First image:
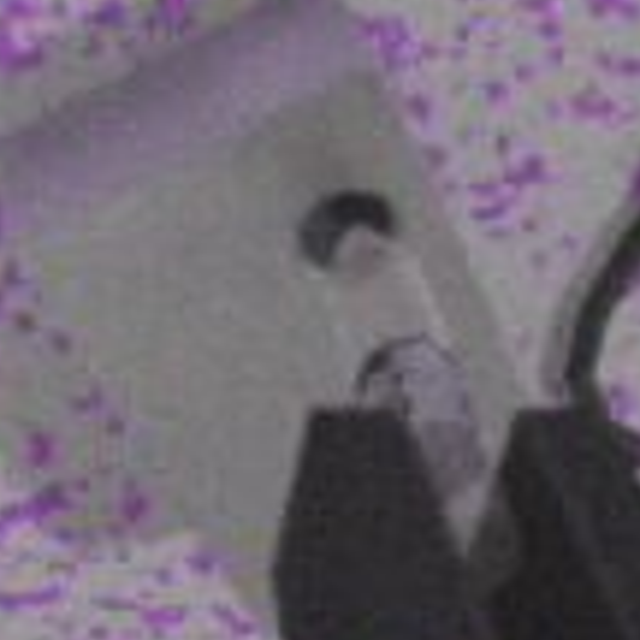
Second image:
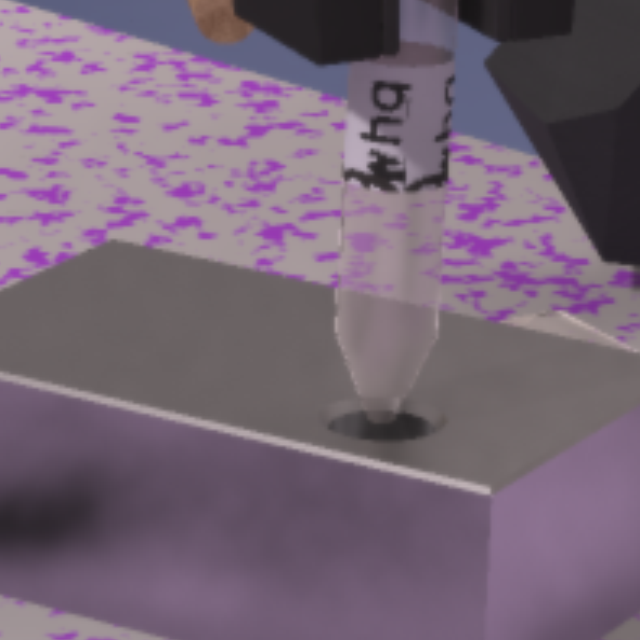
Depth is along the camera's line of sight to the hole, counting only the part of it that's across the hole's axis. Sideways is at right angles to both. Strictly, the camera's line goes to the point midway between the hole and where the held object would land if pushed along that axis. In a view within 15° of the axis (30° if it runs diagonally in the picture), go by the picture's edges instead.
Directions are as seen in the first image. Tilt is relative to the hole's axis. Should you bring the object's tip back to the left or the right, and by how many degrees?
The left, 2°
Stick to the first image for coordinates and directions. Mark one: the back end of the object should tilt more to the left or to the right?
right
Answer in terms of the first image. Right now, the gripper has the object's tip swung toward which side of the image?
Right
